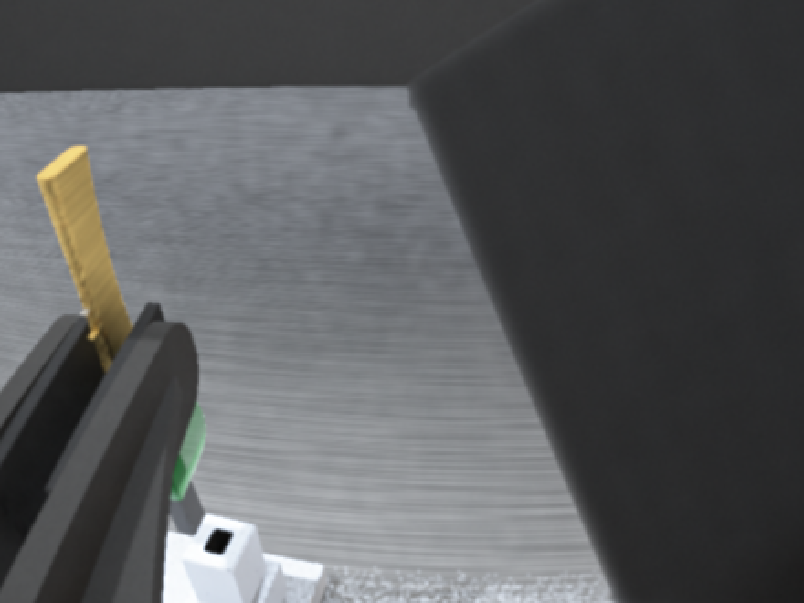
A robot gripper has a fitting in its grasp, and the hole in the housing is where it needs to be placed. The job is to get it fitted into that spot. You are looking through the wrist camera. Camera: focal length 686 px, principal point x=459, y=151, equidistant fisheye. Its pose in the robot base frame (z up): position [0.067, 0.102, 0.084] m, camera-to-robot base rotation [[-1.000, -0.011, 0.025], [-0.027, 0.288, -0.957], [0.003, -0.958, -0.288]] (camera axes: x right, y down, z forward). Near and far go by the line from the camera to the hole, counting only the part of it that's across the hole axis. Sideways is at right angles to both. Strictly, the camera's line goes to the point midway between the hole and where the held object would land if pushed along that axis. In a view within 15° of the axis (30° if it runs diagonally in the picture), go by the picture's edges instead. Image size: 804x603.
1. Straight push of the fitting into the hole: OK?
No. Tilt the fitting's top 4.5 degrees right and 6.7 degrees away from the camera, pivoting on its lower end. Turn it 3.8 degrees clockwise, as seen from its top. Move the fitting 3.3 mm right and 1.0 mm away from the camera. Then slide it straight in.

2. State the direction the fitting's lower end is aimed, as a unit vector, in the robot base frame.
[-0.01, -0.14, -0.99]

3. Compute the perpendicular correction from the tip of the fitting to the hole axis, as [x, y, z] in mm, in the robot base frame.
[-2.3, -2.6, 0.0]

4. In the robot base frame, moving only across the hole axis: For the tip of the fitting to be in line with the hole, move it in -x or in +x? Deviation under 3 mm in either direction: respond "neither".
neither

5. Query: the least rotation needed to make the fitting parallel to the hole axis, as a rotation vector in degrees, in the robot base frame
[8, 0, 0]
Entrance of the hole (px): x=218, y=541
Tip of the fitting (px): x=191, y=521
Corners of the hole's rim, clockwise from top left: x=214, y=527, x=235, y=531, x=222, y=556, x=201, y=551
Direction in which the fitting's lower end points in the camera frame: [0.01, 0.91, 0.42]
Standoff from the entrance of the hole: 7.2 mm
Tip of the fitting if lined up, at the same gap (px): x=209, y=513
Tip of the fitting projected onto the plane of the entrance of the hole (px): x=201, y=550
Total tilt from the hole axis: 8.0 degrees
